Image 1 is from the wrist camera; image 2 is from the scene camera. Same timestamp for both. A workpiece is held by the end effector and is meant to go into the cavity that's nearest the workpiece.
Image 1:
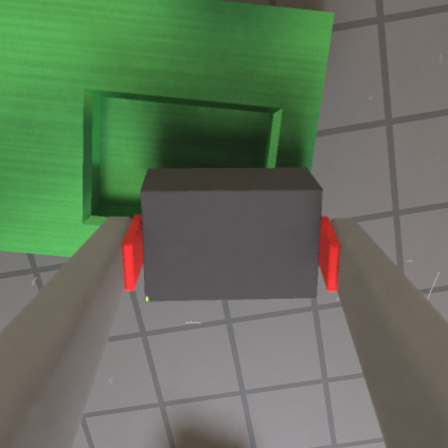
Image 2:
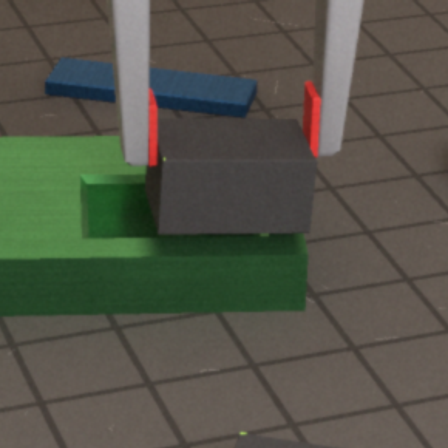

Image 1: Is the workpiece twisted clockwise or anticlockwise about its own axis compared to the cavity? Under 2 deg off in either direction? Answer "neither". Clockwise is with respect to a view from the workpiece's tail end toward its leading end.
anticlockwise

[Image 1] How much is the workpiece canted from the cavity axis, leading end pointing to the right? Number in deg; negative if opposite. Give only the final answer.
-3

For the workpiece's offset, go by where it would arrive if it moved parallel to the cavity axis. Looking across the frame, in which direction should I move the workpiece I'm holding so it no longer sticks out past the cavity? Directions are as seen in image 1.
To the left.

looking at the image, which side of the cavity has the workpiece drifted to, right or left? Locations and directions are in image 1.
right

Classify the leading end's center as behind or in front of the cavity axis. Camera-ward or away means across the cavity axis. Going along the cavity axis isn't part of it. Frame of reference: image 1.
behind

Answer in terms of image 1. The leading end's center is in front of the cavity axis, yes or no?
no

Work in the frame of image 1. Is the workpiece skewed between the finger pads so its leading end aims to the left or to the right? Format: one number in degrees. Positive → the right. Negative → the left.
-3

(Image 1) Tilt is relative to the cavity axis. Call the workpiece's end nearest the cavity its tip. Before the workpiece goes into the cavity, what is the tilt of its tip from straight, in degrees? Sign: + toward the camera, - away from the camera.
-3°

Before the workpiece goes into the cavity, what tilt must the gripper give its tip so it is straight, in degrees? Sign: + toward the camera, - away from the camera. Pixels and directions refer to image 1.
+3°
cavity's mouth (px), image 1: (178, 168)
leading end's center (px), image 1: (227, 217)
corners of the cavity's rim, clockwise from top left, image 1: (91, 97), (274, 115), (259, 233), (89, 218)
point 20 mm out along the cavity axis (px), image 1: (171, 190)
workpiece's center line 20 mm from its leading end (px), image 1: (231, 243)
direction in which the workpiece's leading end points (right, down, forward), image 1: [-0.06, -0.31, 0.95]
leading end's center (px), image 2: (226, 211)
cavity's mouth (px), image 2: (172, 204)
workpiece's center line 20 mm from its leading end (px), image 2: (231, 146)
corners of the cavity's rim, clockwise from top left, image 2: (86, 177), (250, 176), (261, 232), (88, 235)
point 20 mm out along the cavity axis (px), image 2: (172, 141)
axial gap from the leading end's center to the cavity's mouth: 4.0 mm
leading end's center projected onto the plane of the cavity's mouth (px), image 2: (225, 223)
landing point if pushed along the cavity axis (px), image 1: (227, 213)
